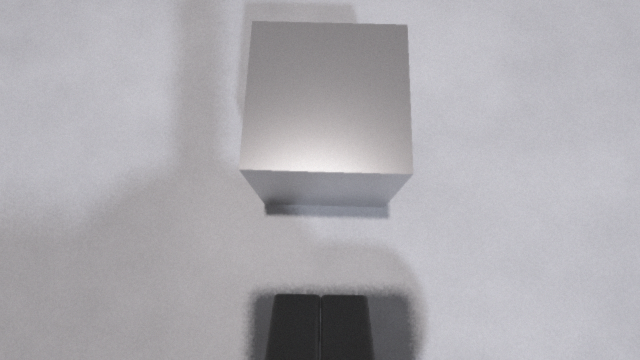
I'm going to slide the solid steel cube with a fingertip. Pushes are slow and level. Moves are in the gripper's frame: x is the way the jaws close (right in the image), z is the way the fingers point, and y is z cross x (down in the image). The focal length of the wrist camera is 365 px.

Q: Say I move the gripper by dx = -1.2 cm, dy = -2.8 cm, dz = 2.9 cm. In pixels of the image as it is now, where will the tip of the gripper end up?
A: (285, 170)

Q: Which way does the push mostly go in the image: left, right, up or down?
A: up

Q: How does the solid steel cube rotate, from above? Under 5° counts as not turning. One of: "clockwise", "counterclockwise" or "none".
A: clockwise

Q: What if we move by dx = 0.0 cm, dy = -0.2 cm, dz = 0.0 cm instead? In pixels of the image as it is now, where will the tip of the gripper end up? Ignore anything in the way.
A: (320, 298)

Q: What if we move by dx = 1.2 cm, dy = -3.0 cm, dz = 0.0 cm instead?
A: (368, 219)
